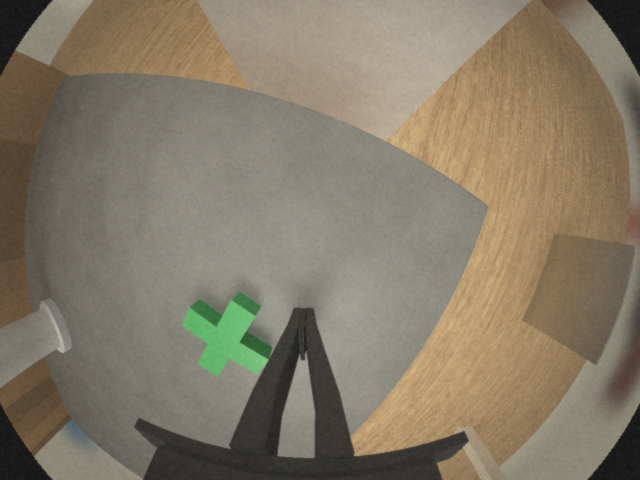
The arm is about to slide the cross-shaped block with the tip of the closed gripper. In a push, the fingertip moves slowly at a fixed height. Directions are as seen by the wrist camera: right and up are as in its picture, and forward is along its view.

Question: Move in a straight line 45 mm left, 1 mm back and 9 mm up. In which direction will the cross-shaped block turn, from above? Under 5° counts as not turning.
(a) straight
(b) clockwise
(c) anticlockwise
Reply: c

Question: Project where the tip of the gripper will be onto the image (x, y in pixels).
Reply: (241, 307)

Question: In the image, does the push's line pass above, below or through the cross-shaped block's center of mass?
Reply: Above it
